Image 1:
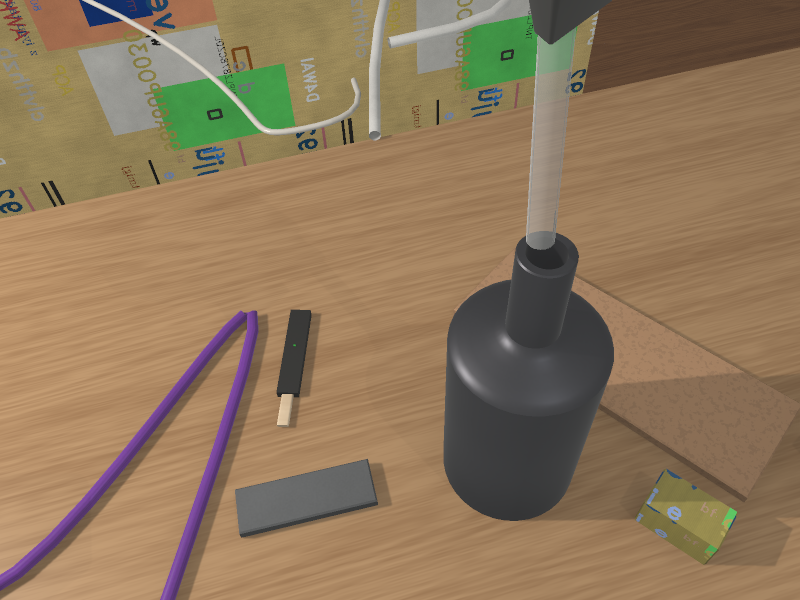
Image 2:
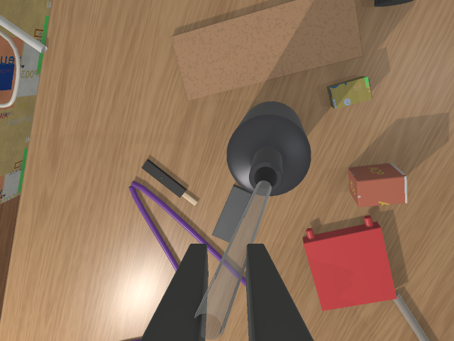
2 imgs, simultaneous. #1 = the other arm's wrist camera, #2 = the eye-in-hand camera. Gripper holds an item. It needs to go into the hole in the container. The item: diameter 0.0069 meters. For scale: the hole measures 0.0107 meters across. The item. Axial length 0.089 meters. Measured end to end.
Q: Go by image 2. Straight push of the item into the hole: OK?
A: Not yet. Tilt the item's rear end 5° right, pivoting on its tip. Move the item 2.8 mm toward the camera. Then push it straight in.
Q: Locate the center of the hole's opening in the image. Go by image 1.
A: [547, 252]
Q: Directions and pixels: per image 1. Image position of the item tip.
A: [540, 239]
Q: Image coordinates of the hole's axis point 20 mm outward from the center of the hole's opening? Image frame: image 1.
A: [558, 194]
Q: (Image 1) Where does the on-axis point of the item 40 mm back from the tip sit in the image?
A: [551, 95]
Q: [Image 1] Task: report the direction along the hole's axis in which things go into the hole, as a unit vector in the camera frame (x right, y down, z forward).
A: [0.04, 0.62, 0.79]
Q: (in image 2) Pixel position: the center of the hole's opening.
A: [265, 177]
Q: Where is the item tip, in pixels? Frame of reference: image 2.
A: [263, 187]
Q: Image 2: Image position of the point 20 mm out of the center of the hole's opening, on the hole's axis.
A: [263, 192]
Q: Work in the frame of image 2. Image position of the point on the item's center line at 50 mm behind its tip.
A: [243, 239]
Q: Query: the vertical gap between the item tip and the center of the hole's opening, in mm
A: 6.3 mm
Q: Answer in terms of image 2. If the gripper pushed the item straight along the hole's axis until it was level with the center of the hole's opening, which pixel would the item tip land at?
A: [264, 183]
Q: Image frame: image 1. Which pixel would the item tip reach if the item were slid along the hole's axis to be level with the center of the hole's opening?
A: [537, 256]
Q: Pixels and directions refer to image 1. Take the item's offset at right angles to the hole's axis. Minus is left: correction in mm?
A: 2.2 mm
